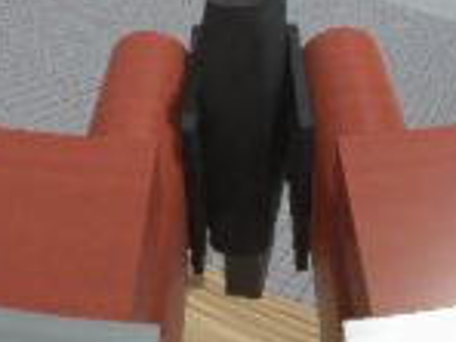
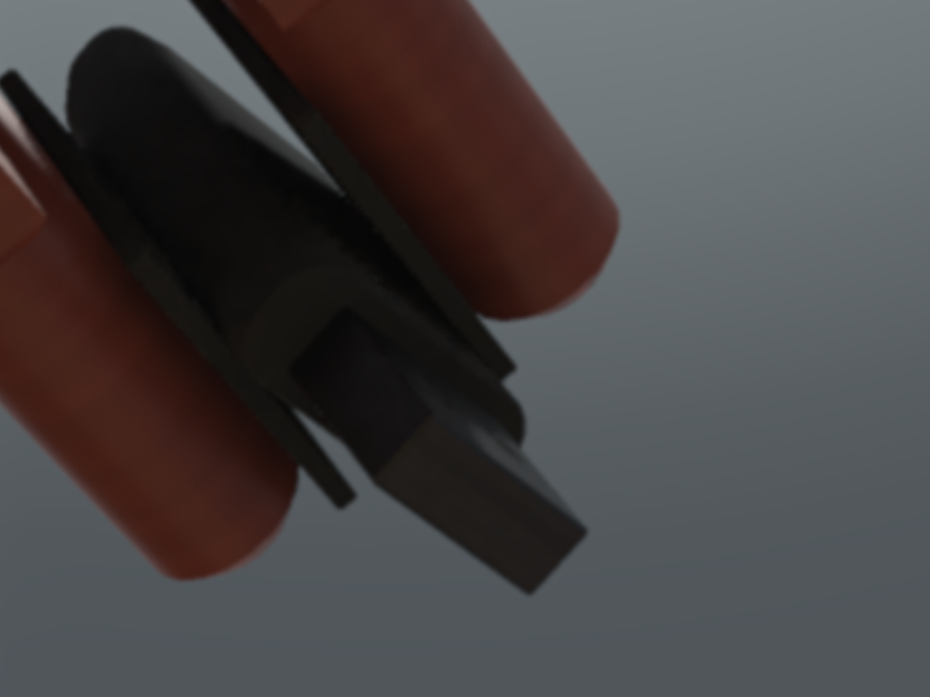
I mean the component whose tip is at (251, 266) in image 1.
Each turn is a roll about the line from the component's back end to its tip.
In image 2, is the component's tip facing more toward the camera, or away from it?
Toward
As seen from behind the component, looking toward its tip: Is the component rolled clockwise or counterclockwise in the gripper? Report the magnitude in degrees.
11.1 degrees clockwise
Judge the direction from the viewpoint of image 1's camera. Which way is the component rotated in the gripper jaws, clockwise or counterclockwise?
Clockwise
